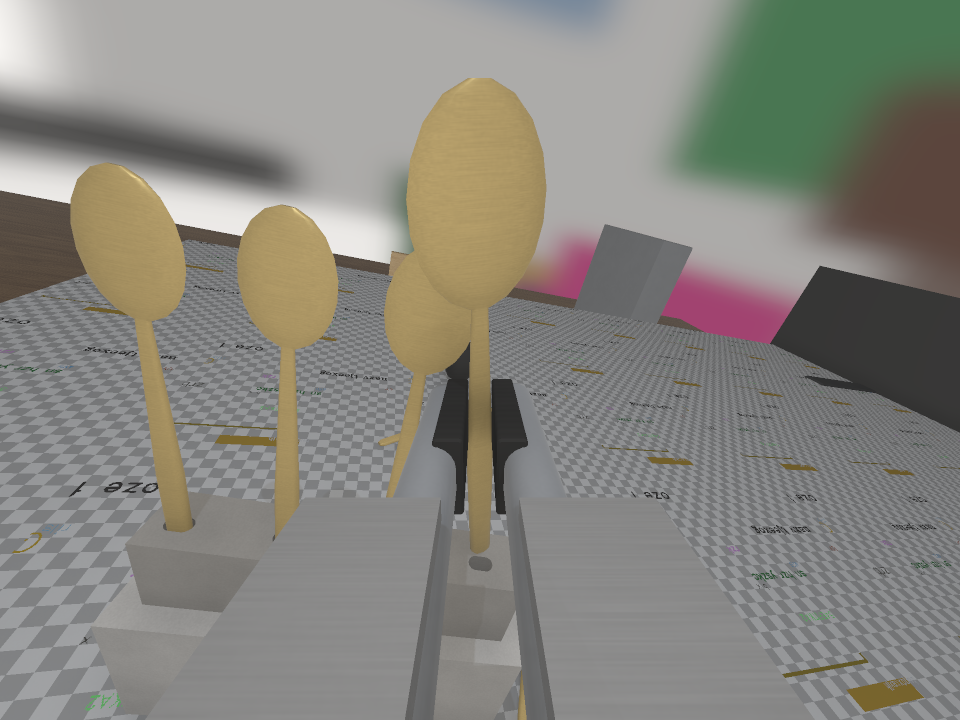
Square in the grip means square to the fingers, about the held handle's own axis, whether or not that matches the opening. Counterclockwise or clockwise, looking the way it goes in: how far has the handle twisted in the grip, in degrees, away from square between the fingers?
counterclockwise, 18 degrees

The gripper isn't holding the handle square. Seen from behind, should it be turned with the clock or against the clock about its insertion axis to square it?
It should be turned with the clock.

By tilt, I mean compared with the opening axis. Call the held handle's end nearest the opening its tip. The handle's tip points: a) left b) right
b

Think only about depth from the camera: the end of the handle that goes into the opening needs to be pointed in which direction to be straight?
Toward the camera

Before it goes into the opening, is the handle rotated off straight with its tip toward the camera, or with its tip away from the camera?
It's rotated with its tip away from the camera.

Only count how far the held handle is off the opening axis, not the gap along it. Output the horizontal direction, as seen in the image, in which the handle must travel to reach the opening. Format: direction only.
right

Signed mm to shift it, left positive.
-2 mm

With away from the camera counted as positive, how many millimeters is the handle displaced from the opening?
3 mm

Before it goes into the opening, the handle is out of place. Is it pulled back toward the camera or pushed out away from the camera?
Pushed out

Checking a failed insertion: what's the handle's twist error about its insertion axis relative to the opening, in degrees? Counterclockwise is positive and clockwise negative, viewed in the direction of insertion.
18°

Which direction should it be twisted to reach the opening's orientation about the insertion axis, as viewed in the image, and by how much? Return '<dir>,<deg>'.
clockwise,18

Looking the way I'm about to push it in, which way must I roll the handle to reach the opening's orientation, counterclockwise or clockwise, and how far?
Clockwise, 18°.
